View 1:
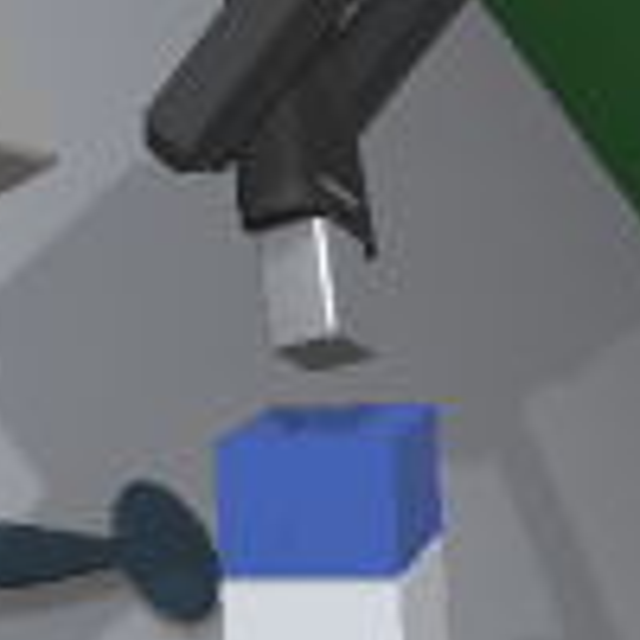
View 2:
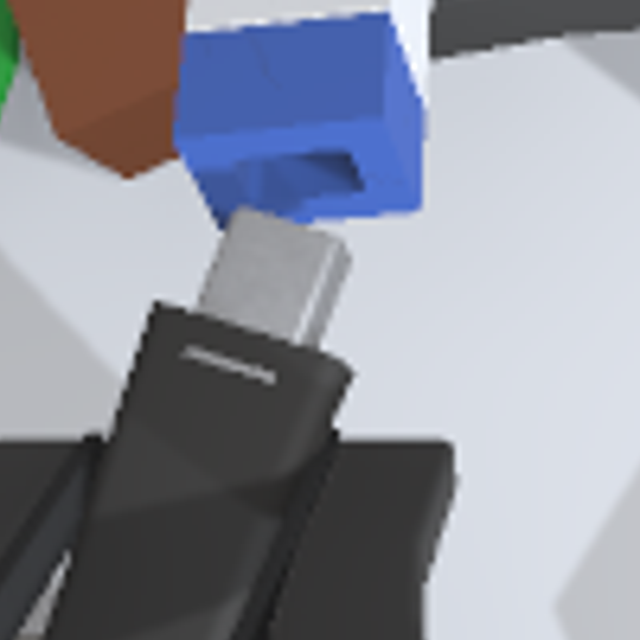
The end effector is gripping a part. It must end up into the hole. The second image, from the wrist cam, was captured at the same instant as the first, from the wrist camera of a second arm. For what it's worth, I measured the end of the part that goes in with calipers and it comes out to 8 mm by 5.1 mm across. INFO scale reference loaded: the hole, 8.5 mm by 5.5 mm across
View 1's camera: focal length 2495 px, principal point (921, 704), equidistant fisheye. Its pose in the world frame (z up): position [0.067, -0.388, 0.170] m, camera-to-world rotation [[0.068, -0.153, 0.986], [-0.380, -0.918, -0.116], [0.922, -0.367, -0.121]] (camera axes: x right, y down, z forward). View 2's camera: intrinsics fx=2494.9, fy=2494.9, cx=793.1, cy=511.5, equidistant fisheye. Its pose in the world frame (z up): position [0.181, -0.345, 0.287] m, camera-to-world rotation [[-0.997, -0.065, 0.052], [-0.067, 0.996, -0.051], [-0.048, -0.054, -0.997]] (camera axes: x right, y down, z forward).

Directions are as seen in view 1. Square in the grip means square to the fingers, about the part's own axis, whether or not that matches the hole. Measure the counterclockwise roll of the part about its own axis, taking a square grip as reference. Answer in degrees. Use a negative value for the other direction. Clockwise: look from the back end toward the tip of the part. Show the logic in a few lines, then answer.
Across its tip, its midline runs from (291, 362) to (358, 345)
Square in the fingers, that would run from (291, 362) to (358, 345)
So it's rolled about 0°
Final answer: 0
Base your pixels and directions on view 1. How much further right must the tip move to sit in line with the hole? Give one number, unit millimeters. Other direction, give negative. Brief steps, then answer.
Tip at (324, 353), hole at (328, 422)
Gap along the axis ≈ 4.6 mm
Pushed straight in, it lands at (327, 422)
Its miss has a component of 0.4 px left
Scale that way ≈ 15.07 px/mm
Offset = 0.4 / 15.07 = 0.0 mm
Final answer: 0.0
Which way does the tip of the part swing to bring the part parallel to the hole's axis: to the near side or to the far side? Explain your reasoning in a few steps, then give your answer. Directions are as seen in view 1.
If it were straight, the part would be seen about 83° from end-on
It's seen about 106° from end-on
Its back end leans 106 - 83 = 23° to the far side, so its tip points to the near side
Final answer: Far side
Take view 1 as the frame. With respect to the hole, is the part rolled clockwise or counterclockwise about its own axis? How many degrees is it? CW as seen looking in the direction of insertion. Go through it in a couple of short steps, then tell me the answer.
Across its tip, its midline runs from (291, 362) to (358, 345)
Matched to the hole, that would run from (289, 361) to (360, 346)
So it's rolled about 7° clockwise
Final answer: Clockwise, 7 degrees
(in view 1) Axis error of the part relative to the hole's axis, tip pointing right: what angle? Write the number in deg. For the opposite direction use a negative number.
5
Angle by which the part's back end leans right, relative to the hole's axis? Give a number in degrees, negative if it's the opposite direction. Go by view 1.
-5
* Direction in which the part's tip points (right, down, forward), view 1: [0.18, 0.98, -0.10]
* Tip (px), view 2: (294, 232)
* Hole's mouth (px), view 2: (298, 176)
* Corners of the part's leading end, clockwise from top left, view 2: (236, 204), (339, 235), (352, 259), (251, 229)
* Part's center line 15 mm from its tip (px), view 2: (215, 435)
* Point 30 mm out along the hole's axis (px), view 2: (272, 572)
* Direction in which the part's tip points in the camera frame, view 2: [0.31, -0.93, 0.22]
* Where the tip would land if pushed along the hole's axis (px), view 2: (298, 176)
